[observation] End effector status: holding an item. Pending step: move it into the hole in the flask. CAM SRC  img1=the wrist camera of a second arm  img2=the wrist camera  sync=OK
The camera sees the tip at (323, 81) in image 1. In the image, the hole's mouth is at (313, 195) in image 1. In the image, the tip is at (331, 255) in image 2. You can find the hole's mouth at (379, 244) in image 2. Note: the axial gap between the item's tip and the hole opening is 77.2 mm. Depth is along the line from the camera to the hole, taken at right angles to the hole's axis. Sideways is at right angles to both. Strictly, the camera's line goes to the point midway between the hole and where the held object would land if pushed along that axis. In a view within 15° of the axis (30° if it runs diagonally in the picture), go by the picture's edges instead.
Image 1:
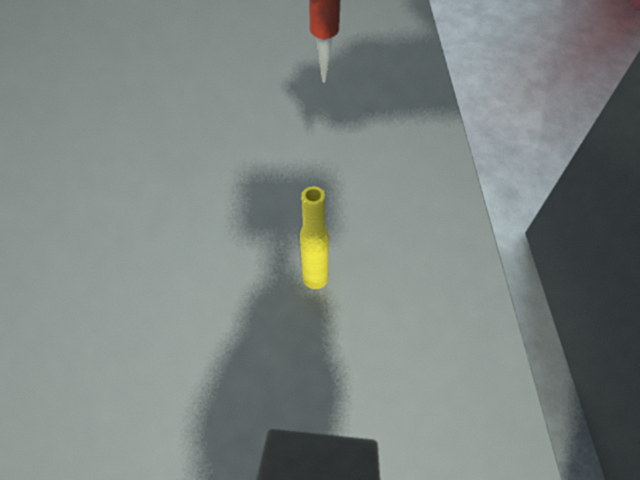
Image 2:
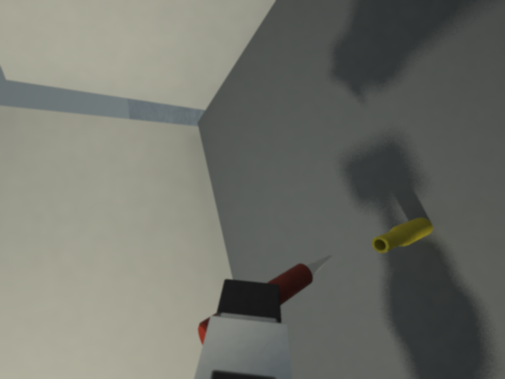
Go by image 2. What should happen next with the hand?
Tilt the item's tail end 7 degrees toward the top of the picture, pivoting on its tip. Move the item 6.0 mm toward the bottom of the picture and 7.9 mm to the far side. Then slide it straight in.
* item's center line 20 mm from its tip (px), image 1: (324, 47)
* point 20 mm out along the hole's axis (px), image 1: (312, 172)
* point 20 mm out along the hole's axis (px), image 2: (368, 249)
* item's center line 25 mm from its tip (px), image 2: (308, 270)
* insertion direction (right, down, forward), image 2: [0.80, -0.06, 0.59]
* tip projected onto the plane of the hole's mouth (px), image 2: (383, 235)
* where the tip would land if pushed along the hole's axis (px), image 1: (323, 185)
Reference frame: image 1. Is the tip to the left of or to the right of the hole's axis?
right
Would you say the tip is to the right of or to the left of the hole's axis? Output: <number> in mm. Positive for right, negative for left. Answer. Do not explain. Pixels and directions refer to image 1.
6.5
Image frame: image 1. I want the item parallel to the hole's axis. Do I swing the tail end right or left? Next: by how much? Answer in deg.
0 degrees
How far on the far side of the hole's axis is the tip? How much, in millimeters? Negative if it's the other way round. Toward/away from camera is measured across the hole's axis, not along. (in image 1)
7.5
